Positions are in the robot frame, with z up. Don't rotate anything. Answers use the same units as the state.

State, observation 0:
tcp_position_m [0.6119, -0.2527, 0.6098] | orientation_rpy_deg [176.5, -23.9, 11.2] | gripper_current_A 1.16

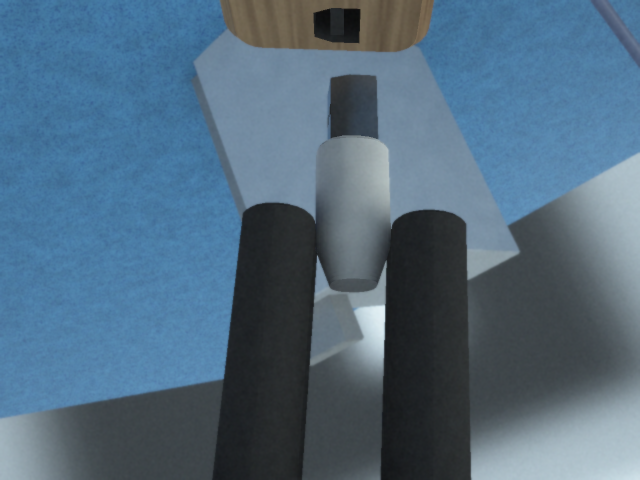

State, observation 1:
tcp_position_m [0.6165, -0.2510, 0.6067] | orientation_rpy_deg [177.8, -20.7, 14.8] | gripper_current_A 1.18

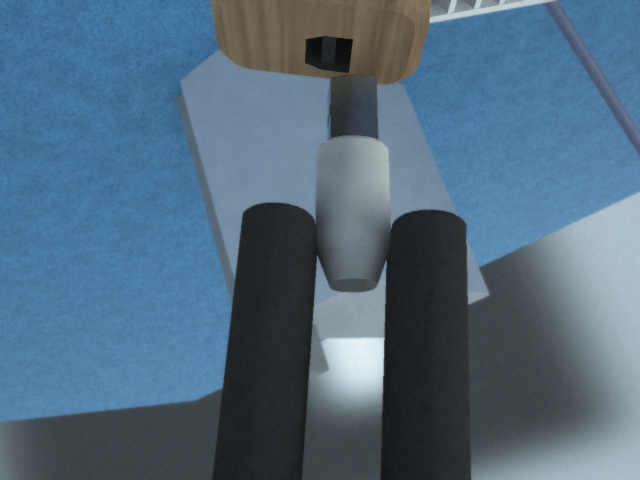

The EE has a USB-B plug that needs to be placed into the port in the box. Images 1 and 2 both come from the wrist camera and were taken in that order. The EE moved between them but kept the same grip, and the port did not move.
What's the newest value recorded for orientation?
[177.8, -20.7, 14.8]
